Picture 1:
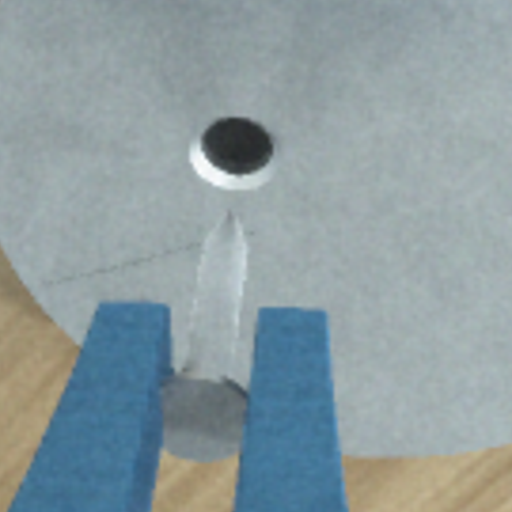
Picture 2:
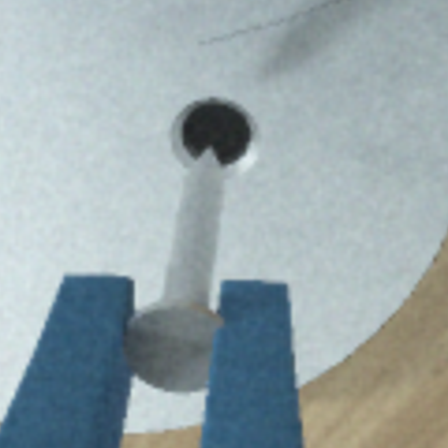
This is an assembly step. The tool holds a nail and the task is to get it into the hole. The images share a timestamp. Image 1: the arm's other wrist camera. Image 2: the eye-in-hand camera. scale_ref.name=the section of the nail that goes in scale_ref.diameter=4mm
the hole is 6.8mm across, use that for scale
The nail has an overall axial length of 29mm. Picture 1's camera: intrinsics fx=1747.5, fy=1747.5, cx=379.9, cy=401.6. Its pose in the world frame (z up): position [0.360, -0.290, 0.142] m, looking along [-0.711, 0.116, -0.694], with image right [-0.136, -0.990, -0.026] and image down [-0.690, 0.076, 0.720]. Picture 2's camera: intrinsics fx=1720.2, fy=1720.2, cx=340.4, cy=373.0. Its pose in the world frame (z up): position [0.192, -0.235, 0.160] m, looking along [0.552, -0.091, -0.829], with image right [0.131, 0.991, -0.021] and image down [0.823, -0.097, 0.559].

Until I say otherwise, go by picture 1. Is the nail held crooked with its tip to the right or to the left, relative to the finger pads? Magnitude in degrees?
0 deg

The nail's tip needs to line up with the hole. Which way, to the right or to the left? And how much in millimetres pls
0 mm

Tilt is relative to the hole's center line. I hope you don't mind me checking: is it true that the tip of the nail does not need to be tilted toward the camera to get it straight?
No

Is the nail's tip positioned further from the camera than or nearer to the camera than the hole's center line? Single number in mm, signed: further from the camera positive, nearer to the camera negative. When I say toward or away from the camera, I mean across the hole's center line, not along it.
2

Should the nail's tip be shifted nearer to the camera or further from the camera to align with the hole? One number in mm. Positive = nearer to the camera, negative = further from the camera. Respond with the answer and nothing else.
2

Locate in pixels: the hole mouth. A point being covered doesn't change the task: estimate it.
(235, 153)

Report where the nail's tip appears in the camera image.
(231, 211)

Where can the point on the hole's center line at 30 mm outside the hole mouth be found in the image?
(205, 382)

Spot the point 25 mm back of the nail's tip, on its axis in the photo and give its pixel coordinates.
(204, 386)

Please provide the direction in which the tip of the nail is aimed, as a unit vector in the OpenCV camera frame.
[0.02, -0.65, 0.76]

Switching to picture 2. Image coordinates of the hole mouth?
(215, 139)

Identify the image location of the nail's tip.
(209, 149)

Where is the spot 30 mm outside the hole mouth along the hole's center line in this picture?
(185, 305)

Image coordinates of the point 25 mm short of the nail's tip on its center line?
(182, 317)

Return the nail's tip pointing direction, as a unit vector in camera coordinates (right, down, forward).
[0.03, -0.64, 0.77]

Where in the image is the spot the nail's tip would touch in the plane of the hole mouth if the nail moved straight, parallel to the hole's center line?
(215, 120)

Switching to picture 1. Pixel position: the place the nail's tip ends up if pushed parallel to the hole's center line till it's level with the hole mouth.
(236, 170)

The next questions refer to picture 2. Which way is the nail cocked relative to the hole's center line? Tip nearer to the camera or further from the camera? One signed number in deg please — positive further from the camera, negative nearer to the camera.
-6
